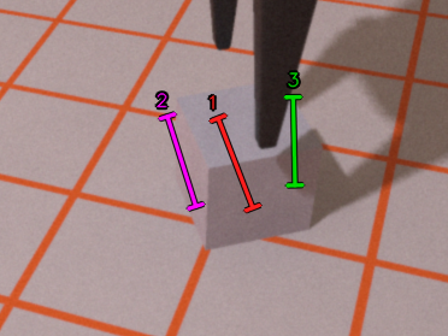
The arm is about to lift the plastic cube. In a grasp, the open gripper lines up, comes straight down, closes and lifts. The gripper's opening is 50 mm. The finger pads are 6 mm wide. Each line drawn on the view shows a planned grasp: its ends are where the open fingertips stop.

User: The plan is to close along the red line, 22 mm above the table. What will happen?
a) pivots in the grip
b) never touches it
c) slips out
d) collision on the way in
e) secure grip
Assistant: e
